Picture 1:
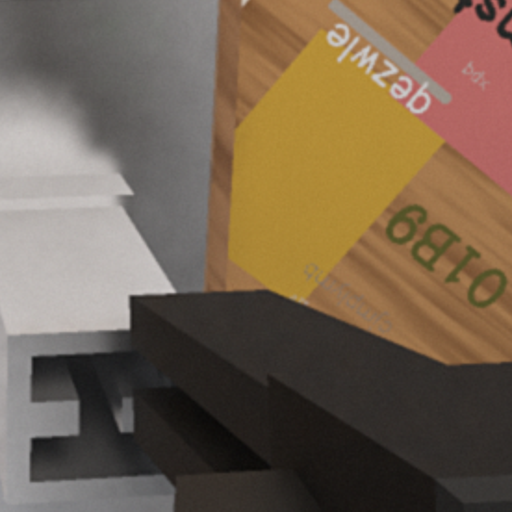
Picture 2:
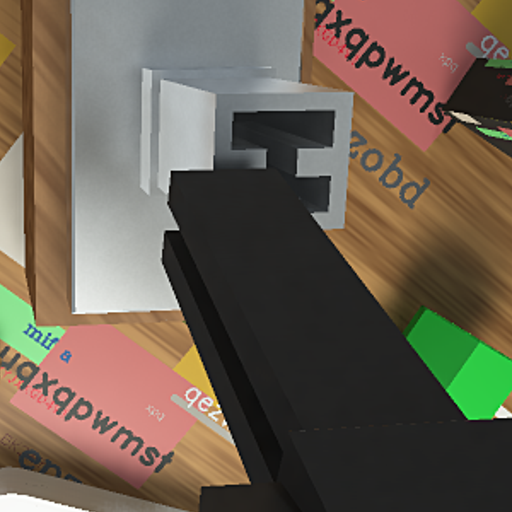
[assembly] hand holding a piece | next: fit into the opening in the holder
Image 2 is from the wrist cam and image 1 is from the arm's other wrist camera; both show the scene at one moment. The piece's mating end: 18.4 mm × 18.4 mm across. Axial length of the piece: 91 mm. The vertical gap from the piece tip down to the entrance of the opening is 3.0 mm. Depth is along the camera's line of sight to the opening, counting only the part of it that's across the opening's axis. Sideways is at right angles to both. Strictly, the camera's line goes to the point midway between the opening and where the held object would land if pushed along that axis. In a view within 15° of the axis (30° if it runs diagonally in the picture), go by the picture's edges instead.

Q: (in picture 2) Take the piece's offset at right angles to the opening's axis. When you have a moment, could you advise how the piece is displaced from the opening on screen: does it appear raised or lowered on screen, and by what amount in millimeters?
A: Lowered, 14 mm
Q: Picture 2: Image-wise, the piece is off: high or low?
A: Low
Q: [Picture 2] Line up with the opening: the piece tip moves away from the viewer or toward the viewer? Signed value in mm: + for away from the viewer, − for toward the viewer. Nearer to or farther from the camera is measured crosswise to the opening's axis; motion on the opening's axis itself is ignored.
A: 6
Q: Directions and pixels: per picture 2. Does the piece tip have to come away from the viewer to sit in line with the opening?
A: Yes
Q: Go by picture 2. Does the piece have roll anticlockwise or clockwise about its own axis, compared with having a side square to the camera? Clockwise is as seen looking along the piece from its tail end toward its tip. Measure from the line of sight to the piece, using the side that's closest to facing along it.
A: Clockwise
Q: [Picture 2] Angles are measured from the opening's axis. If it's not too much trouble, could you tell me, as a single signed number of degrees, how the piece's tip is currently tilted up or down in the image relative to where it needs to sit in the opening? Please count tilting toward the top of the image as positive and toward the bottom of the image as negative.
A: +14°
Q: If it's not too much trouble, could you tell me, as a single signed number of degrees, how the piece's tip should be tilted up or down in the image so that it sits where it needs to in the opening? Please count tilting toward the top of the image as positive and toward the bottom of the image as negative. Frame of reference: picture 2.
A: -14°
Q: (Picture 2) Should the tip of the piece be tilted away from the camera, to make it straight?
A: Yes
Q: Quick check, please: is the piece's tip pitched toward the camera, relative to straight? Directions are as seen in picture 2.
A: Yes
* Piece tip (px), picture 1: (201, 363)
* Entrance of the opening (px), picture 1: (100, 416)
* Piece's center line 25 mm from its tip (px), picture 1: (266, 411)
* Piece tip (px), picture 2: (216, 215)
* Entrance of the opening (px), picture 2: (281, 163)
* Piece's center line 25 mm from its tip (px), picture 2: (263, 299)
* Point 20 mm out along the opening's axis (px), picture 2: (329, 184)
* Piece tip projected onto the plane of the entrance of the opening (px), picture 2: (212, 212)
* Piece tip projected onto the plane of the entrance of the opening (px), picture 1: (194, 352)
